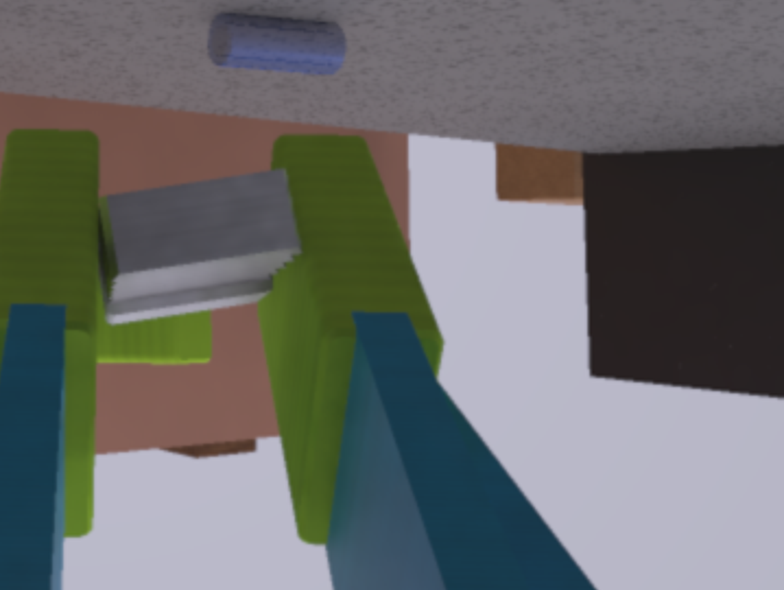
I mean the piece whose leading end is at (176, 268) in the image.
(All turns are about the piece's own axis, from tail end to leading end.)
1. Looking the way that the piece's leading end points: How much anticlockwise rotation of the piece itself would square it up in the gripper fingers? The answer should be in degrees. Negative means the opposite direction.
-10

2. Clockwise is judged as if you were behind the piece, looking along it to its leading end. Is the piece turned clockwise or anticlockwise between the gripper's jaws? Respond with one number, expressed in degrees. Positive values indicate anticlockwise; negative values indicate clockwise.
10

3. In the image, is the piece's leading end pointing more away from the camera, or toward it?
away
